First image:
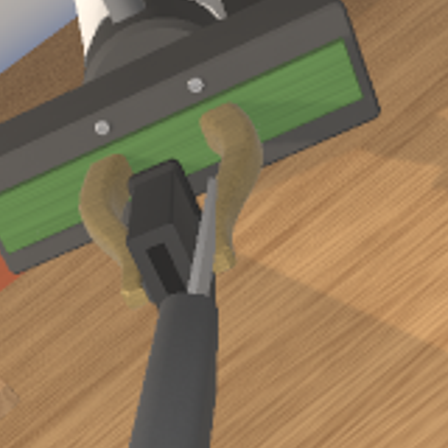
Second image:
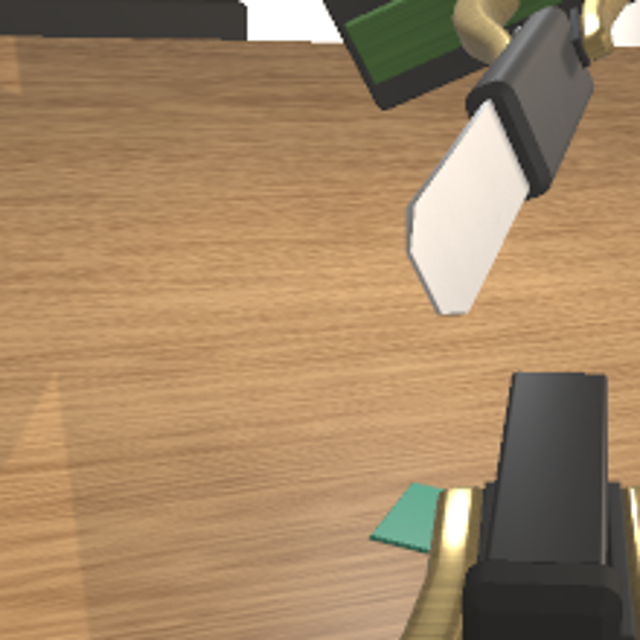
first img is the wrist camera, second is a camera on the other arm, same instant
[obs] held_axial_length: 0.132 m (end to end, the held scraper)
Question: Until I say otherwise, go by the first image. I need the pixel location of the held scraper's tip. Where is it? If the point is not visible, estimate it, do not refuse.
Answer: (214, 201)
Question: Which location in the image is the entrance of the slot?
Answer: (172, 282)
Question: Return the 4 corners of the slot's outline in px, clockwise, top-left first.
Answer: (145, 249), (163, 242), (198, 314), (180, 321)
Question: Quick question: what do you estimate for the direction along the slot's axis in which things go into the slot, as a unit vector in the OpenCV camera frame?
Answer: [0.04, -0.53, 0.85]
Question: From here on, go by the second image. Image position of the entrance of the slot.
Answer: (559, 464)
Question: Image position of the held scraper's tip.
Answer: (424, 283)
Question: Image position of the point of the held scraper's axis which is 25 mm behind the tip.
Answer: (463, 218)
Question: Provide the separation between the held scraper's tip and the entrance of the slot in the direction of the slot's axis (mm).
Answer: 13.9
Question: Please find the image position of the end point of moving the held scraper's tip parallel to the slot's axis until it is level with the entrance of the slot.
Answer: (408, 330)
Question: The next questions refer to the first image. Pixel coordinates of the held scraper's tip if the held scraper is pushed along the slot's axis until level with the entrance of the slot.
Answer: (213, 180)
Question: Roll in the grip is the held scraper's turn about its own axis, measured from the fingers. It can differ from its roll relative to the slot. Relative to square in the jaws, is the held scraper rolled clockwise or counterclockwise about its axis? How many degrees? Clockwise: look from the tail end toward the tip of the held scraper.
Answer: 0 deg
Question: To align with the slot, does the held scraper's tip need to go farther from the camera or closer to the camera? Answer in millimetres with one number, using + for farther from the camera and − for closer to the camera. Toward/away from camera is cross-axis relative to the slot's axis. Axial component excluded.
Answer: 25.9
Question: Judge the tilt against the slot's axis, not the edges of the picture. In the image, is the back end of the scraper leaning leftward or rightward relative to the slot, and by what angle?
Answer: Leftward, 5°
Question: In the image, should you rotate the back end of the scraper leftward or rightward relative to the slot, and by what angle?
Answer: Rightward, 5°
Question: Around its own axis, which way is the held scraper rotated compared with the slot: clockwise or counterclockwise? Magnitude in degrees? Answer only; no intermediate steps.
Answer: 23 deg clockwise
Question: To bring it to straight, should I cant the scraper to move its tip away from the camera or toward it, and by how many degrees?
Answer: Tip away from the camera, 3°
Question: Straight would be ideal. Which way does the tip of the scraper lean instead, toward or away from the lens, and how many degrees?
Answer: Toward the lens, 3°
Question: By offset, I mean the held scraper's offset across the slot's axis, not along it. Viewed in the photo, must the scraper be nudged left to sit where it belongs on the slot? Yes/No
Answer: Yes
